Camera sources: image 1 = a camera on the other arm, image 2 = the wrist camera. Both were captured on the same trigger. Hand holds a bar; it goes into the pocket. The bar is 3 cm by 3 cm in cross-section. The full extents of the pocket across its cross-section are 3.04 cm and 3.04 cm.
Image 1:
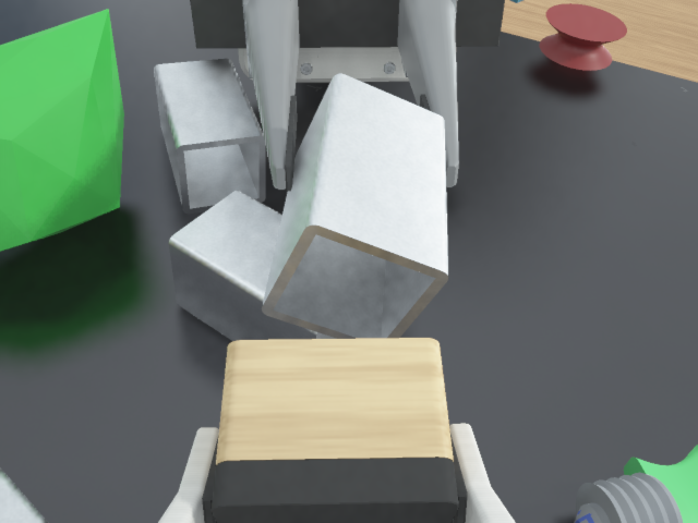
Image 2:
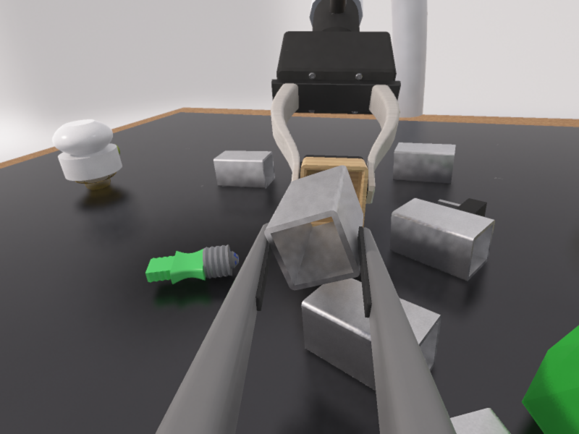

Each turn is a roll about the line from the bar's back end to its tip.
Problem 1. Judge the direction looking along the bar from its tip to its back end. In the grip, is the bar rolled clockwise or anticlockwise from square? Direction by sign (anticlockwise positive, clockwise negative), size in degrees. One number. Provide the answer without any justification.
-22.8
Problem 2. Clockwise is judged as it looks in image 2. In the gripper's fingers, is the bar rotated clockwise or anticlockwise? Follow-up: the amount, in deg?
Anticlockwise, 22.8 deg
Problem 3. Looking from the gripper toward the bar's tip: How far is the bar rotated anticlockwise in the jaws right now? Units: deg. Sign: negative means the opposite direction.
22.8
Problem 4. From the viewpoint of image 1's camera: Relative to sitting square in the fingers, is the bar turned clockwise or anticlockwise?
Clockwise
